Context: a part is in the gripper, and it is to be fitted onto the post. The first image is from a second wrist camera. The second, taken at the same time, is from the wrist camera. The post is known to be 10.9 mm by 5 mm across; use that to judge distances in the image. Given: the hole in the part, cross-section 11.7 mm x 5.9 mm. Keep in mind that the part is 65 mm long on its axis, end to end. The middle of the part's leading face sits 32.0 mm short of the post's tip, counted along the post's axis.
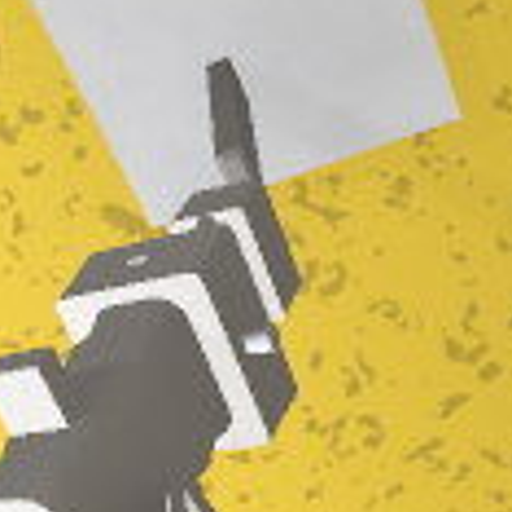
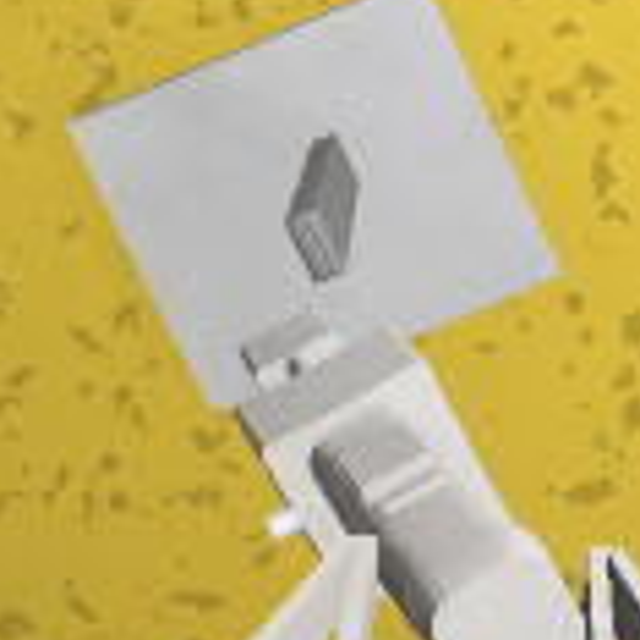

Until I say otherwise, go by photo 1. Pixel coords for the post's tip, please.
[240, 181]

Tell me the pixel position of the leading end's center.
[247, 238]

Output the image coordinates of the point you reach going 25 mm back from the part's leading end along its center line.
[185, 337]

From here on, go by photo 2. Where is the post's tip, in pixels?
[314, 249]

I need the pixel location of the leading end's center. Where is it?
[303, 379]

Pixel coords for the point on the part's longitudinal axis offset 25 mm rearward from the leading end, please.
[367, 461]

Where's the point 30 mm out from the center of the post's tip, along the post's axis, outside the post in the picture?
[295, 326]

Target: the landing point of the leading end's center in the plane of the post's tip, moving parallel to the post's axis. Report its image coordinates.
[322, 290]

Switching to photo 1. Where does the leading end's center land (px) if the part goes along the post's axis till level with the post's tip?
[235, 145]

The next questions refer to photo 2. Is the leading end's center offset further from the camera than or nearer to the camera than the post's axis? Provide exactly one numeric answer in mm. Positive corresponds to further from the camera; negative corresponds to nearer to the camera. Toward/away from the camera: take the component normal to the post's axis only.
6.1

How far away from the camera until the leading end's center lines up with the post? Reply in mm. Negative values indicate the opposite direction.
-6.1

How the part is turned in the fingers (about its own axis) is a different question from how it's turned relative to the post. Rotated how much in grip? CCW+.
+28°

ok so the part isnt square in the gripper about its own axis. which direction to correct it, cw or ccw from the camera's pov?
cw

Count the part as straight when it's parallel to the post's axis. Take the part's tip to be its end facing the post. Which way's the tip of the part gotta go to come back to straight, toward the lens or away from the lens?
Toward

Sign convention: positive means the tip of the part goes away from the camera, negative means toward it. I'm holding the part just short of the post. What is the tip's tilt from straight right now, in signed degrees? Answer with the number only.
7

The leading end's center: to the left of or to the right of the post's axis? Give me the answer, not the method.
Right

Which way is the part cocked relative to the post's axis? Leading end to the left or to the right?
Left

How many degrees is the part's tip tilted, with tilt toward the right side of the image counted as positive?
-19°

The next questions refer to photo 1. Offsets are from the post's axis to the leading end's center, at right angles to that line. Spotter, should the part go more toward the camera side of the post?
No

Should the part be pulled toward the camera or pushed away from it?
pushed
